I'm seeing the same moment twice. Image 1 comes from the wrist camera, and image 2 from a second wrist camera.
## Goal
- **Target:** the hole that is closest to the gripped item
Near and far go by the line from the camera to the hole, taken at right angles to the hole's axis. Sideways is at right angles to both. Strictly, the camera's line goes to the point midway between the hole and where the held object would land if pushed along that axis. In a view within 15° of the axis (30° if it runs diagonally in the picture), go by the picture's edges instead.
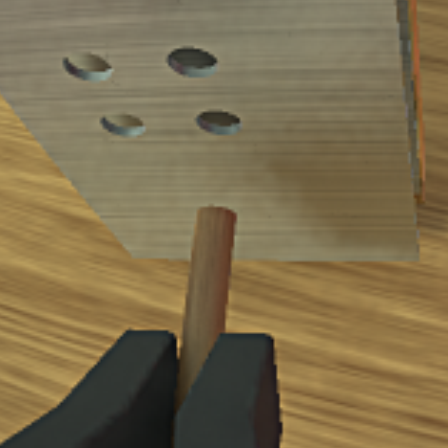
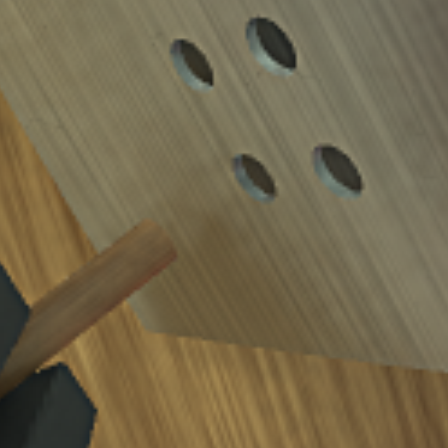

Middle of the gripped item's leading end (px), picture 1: (216, 214)
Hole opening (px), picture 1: (219, 123)
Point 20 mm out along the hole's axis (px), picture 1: (205, 220)
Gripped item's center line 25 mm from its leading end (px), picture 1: (202, 345)
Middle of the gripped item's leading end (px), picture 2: (158, 240)
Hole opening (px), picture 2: (254, 178)
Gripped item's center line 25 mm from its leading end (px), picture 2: (30, 339)
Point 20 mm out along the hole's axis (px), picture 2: (159, 253)
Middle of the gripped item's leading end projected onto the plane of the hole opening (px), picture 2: (234, 181)
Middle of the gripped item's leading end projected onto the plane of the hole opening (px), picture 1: (226, 137)
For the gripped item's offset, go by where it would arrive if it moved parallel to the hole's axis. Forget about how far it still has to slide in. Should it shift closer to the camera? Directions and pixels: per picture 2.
Yes
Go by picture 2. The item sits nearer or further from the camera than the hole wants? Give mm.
Further, 5.2 mm.
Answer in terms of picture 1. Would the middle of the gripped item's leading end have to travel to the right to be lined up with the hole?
No
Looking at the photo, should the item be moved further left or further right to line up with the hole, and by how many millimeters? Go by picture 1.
Further left, 1.9 mm
